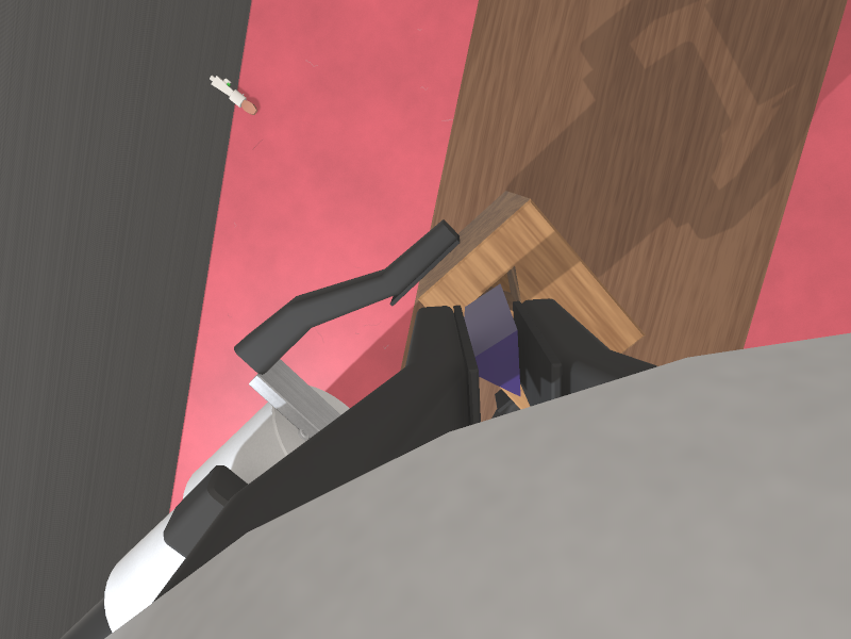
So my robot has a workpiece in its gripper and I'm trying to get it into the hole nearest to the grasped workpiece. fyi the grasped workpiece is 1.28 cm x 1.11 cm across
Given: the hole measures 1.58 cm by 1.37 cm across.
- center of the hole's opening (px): [504, 293]
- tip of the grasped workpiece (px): [489, 305]
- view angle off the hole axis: 14°
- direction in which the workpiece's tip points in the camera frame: [0.09, -0.19, 0.98]
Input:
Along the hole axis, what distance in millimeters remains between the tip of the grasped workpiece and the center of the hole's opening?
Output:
Unclear when looking along the axis: roughly 0 to 9 mm. A look from the side would help.
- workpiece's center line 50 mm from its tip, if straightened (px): [510, 359]
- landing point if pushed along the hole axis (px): [487, 301]
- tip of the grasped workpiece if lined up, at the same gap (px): [506, 297]
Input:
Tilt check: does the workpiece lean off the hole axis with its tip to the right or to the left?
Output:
right
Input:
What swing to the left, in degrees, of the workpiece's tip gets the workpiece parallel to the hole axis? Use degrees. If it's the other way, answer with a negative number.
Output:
4
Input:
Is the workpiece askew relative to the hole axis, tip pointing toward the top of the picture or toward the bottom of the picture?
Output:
down
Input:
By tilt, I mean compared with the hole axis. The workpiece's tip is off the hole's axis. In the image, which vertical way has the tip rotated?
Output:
Down
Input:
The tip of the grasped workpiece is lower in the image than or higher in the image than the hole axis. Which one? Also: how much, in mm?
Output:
lower, 3 mm
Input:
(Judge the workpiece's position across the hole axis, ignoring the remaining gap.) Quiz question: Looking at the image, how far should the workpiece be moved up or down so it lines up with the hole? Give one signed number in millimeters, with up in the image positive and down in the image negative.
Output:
+3 mm
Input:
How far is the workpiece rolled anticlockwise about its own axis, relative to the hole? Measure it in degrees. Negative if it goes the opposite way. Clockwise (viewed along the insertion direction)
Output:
-8
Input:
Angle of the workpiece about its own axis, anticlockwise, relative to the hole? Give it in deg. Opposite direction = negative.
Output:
-8
